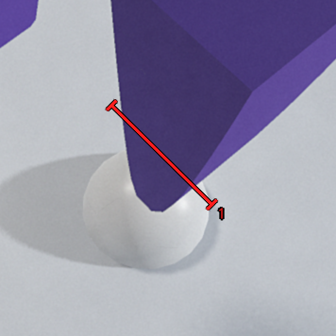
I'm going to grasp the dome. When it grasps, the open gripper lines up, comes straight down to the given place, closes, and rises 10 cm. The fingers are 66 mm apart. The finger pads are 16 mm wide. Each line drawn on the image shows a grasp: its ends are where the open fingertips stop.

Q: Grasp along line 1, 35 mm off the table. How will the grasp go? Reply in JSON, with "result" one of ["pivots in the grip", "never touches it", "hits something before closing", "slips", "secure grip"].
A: {"result": "never touches it"}
